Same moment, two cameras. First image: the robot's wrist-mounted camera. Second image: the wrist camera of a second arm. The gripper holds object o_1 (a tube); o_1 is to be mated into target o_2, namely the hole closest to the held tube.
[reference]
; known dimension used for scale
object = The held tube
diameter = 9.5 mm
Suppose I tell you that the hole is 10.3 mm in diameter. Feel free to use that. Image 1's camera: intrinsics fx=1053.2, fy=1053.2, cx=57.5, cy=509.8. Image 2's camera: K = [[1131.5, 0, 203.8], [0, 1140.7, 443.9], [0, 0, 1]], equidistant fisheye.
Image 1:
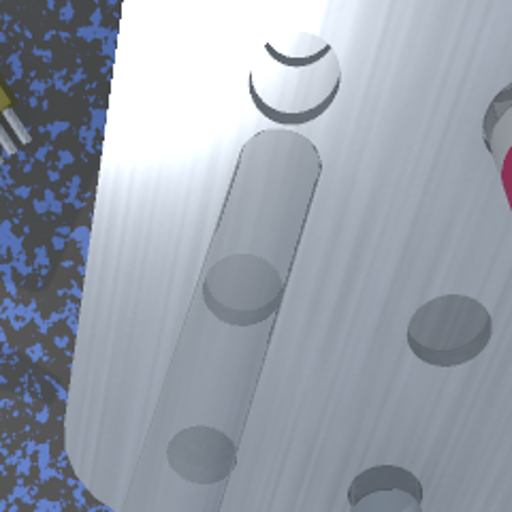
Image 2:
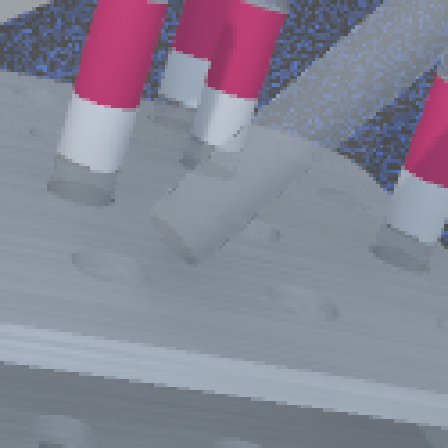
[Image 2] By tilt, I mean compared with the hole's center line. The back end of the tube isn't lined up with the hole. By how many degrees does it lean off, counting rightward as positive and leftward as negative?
+31°
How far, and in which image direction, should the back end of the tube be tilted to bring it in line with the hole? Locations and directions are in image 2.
31° to the left
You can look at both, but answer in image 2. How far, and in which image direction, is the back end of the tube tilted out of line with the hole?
31° to the right
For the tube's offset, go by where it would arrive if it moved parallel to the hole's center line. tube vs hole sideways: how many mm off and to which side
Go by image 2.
6.7 mm, right
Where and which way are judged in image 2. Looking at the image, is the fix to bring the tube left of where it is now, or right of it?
The fix is to bring it left.
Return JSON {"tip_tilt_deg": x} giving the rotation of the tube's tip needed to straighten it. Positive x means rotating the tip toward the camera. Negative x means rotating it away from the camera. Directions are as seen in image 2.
{"tip_tilt_deg": -4}
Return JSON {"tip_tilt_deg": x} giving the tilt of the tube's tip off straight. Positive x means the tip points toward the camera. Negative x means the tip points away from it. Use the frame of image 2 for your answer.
{"tip_tilt_deg": 4}
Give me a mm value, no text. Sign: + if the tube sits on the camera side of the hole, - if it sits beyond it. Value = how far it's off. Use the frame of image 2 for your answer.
-2.7
